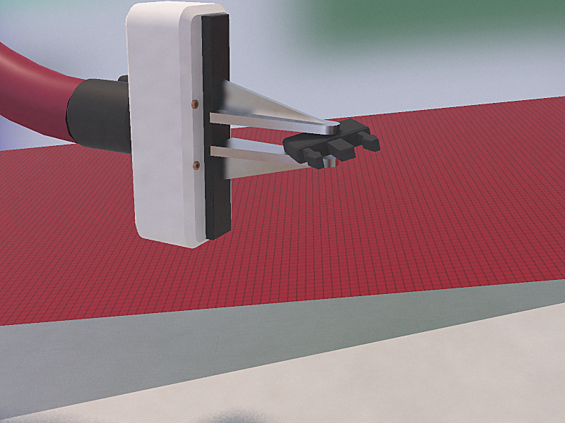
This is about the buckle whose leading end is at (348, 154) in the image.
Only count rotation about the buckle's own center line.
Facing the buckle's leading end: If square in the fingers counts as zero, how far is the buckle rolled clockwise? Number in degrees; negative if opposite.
-13
